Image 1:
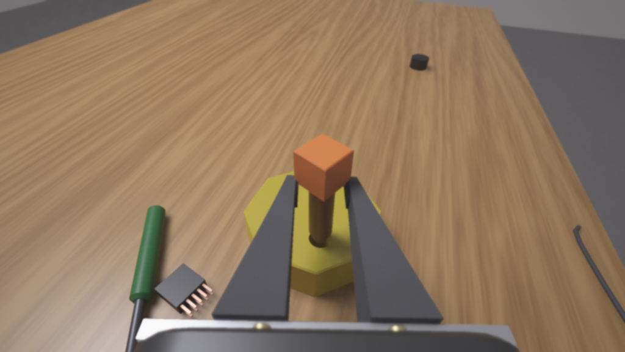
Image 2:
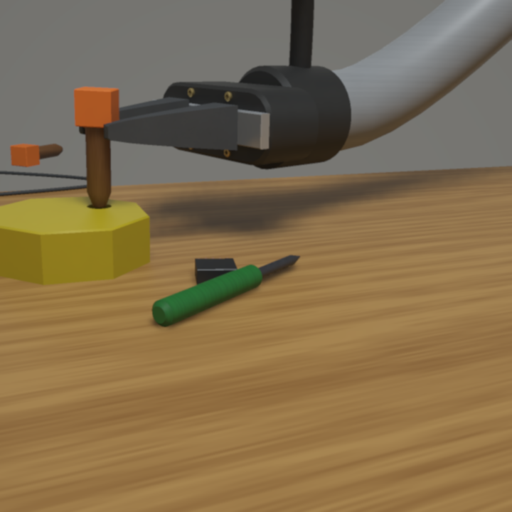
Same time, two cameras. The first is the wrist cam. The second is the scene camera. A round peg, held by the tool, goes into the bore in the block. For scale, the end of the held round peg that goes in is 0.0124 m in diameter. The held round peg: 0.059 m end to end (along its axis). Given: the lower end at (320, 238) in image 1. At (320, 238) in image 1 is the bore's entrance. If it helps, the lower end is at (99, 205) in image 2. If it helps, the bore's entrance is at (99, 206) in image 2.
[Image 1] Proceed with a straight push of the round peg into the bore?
Yes. It's lined up and straight, so guide it straight in.
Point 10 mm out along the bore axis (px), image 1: (321, 226)
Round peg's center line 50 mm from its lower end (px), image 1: (323, 167)
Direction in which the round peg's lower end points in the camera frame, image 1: [-0.01, 0.74, 0.67]
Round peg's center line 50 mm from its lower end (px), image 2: (97, 108)
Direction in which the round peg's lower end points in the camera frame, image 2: [-0.05, 0.95, 0.30]
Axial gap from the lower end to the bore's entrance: 0.2 mm
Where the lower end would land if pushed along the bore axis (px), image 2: (99, 206)
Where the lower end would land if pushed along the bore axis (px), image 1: (320, 238)
